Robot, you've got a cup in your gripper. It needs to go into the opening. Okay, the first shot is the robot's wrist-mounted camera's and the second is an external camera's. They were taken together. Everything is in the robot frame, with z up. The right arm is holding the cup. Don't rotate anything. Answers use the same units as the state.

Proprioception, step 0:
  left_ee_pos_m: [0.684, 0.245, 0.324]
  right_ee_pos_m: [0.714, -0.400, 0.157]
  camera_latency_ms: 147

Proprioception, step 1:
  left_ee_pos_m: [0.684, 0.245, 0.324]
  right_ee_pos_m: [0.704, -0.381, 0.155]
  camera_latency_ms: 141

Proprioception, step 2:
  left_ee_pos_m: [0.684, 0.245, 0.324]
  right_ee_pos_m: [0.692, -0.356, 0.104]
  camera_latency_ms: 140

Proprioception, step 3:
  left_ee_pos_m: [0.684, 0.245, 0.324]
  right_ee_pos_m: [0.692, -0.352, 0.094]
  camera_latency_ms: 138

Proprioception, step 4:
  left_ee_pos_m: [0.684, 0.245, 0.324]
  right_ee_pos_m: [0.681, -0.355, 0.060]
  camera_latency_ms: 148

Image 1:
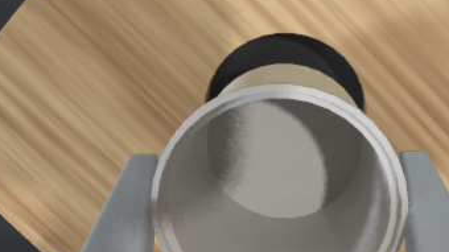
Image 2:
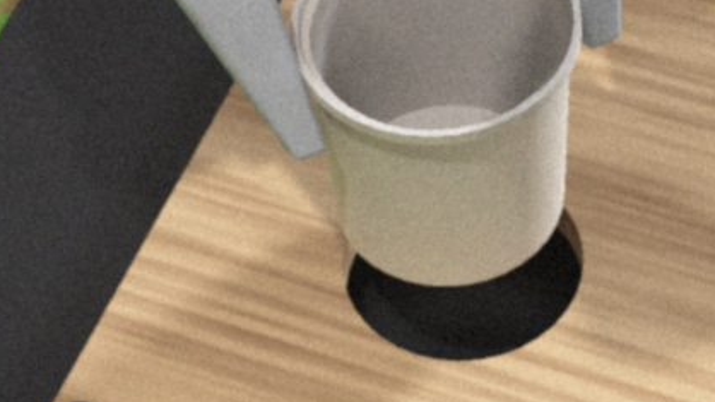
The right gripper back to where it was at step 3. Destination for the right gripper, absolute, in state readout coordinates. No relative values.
[0.692, -0.352, 0.094]
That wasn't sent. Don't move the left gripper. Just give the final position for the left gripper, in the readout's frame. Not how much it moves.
[0.684, 0.245, 0.324]
